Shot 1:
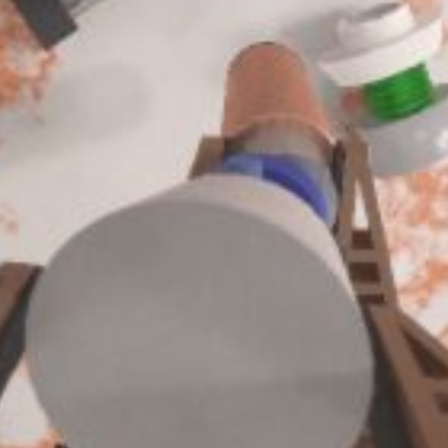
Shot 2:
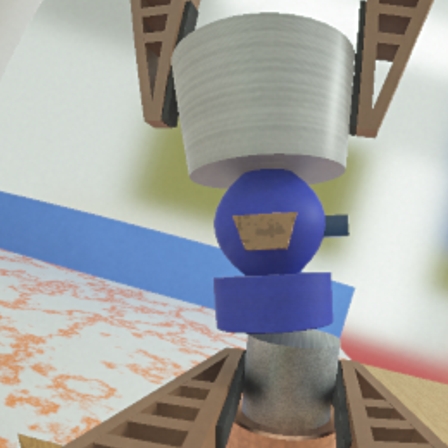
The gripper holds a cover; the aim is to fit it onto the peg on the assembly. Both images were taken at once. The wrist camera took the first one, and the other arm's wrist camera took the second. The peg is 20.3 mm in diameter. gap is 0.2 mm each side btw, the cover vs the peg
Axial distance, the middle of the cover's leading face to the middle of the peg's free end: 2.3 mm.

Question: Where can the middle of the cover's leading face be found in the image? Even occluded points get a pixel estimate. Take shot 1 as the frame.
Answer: (260, 218)

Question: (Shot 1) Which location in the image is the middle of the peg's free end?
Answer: (283, 206)

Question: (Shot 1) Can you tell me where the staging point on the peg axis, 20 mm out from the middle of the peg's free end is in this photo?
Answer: (289, 248)

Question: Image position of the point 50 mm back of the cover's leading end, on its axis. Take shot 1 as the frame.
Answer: (207, 338)

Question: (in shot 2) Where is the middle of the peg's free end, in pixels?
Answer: (294, 335)

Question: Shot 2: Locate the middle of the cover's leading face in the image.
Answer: (274, 324)

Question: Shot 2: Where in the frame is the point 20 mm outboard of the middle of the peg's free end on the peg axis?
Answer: (304, 243)

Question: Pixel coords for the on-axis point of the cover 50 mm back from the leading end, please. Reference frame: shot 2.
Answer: (264, 97)

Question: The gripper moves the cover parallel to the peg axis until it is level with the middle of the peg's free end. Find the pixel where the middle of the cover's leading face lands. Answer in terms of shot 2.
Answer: (273, 335)

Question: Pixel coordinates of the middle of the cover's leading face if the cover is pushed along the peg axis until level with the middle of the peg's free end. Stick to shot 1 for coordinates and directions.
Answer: (260, 213)

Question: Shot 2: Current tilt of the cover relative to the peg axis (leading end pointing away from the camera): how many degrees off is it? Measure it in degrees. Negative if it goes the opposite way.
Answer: -3

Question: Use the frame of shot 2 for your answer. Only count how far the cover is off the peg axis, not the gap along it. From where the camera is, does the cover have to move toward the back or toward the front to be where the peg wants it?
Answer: back

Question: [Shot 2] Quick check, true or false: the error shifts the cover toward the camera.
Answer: True

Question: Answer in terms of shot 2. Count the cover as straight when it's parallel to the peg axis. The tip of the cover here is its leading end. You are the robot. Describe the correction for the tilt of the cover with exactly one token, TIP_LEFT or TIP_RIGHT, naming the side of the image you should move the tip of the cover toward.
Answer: TIP_LEFT

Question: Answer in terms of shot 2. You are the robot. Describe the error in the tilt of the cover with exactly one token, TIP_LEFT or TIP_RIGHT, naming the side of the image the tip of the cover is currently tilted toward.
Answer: TIP_RIGHT

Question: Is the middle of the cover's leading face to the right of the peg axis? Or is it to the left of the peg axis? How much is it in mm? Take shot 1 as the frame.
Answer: Left, 4.5 mm

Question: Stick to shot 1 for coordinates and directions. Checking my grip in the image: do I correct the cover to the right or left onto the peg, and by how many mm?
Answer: Right, 4.5 mm
